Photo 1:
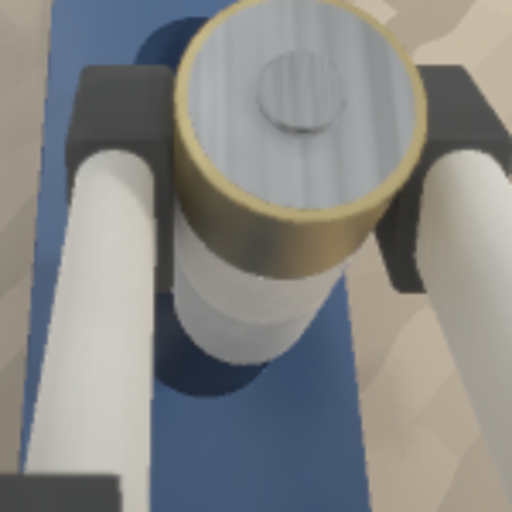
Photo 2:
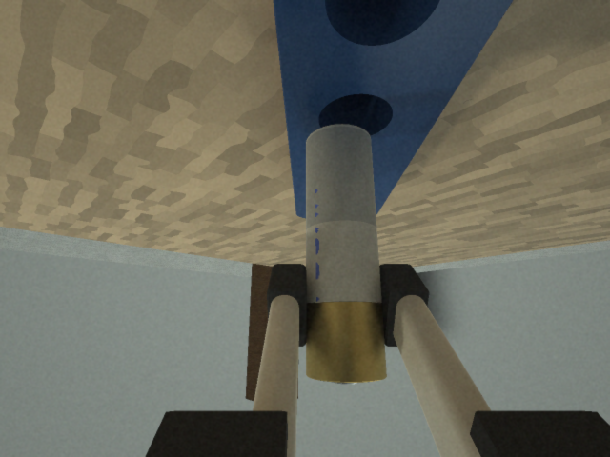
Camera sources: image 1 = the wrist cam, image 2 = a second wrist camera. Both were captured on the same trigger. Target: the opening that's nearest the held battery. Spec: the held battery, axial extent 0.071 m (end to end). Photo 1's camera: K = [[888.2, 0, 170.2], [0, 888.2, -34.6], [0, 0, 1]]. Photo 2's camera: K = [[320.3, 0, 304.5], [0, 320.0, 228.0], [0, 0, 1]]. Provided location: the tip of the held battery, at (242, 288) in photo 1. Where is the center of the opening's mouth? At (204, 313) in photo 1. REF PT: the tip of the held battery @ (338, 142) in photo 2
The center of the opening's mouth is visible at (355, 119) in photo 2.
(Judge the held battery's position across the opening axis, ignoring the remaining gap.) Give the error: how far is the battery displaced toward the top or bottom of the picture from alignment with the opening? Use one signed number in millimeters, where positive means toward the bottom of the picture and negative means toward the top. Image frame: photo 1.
-2 mm
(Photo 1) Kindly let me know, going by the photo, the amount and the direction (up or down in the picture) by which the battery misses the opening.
Up, 2 mm
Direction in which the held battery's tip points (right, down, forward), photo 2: [0.00, -0.96, 0.29]
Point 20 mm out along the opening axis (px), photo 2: (358, 174)
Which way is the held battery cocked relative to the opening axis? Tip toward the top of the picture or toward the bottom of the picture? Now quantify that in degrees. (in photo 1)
0°
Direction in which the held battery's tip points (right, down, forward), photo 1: [0.00, 0.54, 0.84]
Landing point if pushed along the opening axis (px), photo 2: (337, 122)
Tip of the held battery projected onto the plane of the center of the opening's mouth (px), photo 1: (239, 299)
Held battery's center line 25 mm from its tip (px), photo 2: (340, 214)
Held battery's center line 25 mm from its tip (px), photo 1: (256, 243)
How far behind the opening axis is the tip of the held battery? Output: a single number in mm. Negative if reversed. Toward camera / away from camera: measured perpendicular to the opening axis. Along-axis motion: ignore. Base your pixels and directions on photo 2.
+1
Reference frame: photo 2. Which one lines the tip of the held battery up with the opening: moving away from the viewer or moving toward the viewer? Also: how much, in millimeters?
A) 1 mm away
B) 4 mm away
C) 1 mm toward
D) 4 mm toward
C
